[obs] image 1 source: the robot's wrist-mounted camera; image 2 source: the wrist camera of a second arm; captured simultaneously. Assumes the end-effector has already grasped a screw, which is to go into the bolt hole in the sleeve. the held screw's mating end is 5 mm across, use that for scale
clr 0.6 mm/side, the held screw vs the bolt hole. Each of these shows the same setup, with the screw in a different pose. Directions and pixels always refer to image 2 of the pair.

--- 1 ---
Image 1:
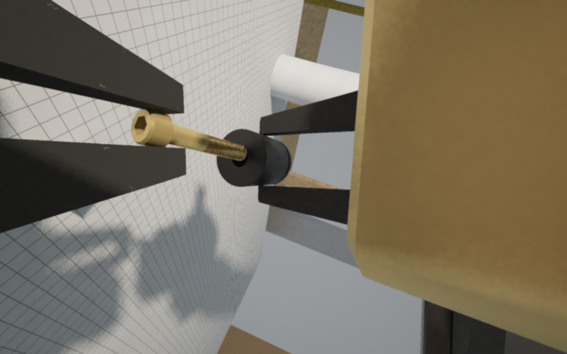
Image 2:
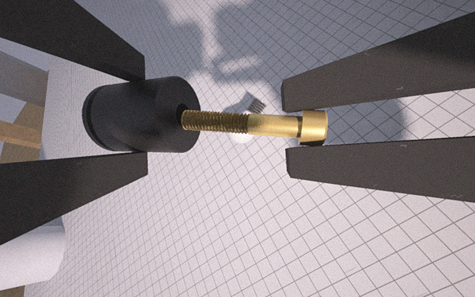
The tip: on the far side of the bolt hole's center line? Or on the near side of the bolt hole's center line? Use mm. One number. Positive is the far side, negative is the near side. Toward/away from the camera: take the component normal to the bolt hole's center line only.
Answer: -1.8
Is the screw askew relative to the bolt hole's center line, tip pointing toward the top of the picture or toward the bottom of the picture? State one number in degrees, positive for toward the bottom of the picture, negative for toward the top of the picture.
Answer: -6

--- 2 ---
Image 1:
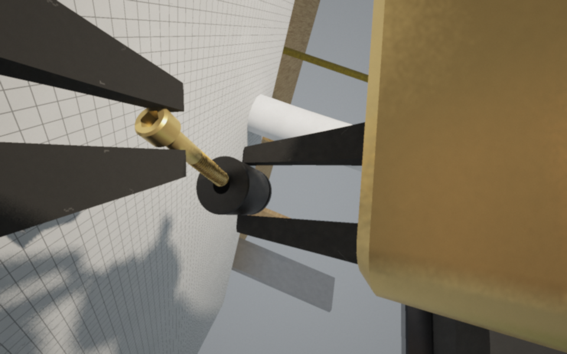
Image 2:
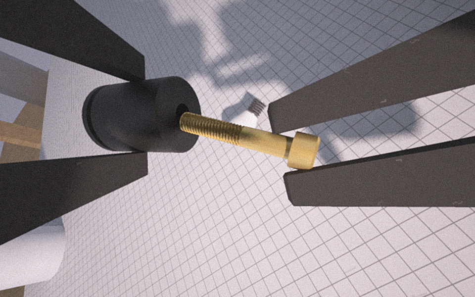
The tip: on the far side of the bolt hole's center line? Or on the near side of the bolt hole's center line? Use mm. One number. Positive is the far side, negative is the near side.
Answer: -0.6
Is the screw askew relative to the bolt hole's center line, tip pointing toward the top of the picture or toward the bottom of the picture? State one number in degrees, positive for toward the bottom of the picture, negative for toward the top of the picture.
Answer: -14
